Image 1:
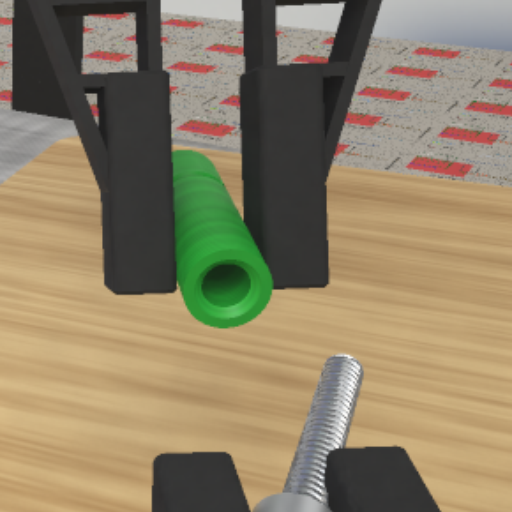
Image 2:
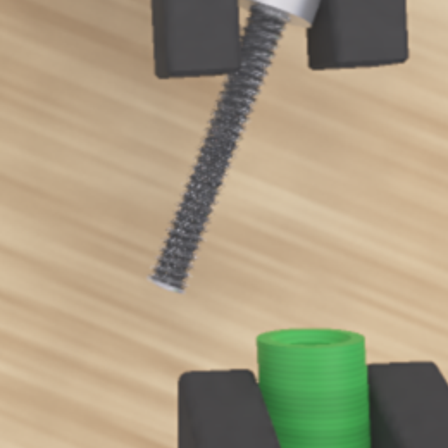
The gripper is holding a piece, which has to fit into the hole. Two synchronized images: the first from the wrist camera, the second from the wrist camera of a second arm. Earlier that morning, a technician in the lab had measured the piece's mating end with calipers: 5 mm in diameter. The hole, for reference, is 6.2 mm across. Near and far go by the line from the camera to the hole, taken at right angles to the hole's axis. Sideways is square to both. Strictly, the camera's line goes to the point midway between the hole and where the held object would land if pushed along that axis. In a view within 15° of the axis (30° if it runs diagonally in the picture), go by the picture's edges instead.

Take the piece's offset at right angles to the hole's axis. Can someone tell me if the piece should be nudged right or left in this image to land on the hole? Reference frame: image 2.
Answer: It should be nudged right.
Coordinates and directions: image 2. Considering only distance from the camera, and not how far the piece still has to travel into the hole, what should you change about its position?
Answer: Move it closer to the camera
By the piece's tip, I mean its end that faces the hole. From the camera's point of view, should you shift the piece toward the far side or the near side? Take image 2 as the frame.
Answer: The near side
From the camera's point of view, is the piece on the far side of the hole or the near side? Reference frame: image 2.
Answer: The far side
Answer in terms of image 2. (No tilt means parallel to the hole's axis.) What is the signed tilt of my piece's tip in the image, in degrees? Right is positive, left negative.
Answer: -23.2°
